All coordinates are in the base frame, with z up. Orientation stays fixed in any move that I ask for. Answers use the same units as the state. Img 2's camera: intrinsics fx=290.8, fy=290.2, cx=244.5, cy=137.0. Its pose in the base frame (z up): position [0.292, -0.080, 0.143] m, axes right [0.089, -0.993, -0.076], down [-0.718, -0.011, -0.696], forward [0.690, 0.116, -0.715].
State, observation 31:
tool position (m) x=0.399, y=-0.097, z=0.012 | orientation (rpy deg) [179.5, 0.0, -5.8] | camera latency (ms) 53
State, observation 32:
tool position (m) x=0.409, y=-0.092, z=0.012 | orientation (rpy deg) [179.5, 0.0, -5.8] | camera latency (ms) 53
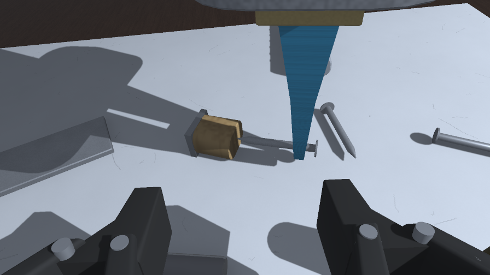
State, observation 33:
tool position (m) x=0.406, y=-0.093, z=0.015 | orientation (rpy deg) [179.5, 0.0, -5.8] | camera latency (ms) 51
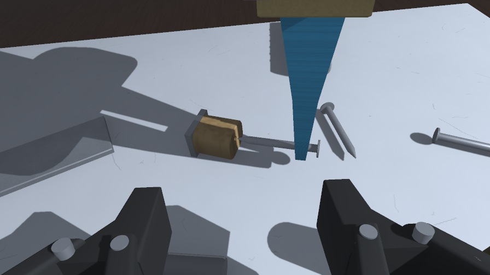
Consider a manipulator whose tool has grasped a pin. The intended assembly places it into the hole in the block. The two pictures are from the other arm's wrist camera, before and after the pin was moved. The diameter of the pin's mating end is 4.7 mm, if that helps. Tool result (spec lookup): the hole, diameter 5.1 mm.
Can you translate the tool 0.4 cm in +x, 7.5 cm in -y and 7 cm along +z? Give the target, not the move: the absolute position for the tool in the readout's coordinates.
x=0.410, y=-0.168, z=0.085

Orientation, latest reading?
[179.5, 0.0, -5.8]
